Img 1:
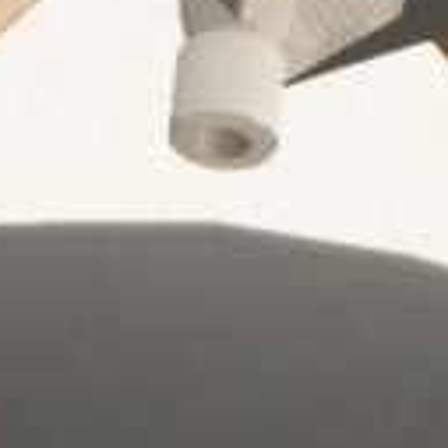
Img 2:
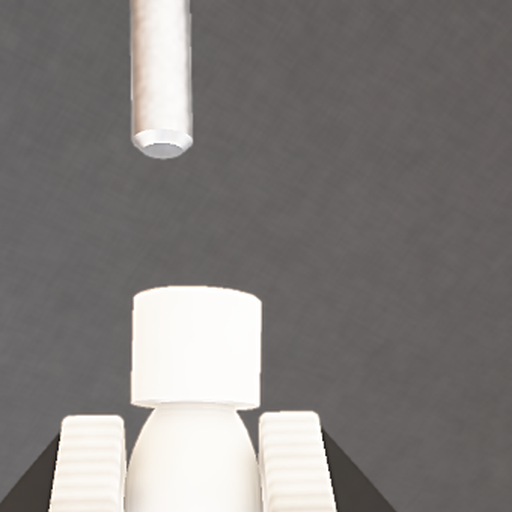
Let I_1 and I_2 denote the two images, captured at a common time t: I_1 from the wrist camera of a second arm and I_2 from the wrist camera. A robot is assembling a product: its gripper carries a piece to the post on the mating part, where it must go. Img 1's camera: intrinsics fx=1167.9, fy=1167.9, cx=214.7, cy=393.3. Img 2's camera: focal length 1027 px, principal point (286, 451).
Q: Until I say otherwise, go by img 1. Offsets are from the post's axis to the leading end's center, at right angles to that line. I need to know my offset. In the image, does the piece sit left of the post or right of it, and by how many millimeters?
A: Left of it, 2.4 mm

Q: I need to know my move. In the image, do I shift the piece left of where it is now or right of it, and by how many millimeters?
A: Right of it, 2.4 mm

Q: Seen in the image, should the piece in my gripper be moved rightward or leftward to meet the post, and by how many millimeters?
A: Rightward, 2.4 mm

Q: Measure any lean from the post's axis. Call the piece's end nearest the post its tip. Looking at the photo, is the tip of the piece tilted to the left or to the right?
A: To the right.

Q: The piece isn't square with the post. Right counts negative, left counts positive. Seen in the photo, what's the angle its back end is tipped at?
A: 3°

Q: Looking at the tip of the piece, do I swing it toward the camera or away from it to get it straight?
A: Away

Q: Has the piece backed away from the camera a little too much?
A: No
